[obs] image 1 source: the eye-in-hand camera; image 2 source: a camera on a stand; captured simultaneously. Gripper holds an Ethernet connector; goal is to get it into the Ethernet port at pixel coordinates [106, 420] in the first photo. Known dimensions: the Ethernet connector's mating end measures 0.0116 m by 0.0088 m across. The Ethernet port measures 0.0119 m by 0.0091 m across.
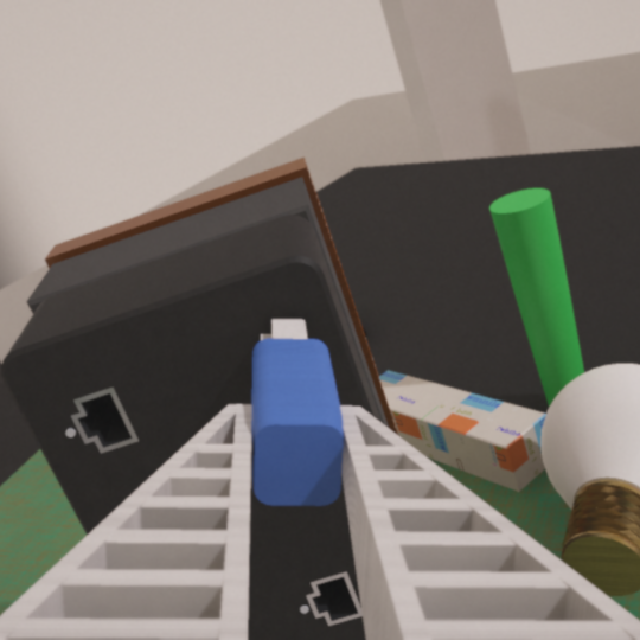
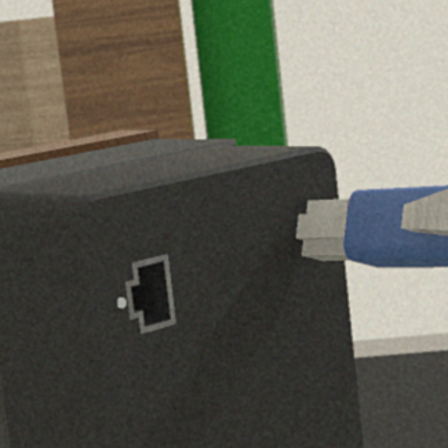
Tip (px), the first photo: (287, 345)
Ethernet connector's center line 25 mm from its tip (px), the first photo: (291, 395)
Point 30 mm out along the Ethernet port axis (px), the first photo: (79, 501)
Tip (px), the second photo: (314, 231)
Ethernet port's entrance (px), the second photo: (154, 293)
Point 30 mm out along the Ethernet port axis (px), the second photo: (259, 304)
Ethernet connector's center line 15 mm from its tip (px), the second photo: (367, 229)
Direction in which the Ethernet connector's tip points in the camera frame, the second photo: [-0.70, -0.03, 0.71]
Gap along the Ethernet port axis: 2.6 mm
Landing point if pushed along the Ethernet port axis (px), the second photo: (306, 230)
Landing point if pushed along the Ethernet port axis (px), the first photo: (287, 340)
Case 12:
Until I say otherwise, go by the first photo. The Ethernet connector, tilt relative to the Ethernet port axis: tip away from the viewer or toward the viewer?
Away
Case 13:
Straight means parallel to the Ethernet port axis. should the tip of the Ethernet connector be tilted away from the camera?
no
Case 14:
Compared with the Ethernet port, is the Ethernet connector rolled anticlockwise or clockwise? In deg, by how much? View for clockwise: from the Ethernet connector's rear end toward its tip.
21° clockwise
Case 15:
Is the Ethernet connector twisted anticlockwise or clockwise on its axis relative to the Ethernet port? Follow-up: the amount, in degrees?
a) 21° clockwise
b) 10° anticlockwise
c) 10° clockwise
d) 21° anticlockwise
a
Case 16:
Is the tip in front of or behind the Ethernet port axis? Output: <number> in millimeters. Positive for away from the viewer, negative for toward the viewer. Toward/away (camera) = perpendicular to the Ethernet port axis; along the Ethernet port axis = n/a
-25.2
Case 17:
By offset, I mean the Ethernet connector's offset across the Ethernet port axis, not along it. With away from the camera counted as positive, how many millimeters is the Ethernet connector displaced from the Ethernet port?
-25.2 mm
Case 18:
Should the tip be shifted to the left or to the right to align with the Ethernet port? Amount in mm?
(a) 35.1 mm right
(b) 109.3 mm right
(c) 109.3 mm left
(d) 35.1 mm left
d
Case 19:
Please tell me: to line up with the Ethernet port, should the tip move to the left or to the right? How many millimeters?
35.1 mm left
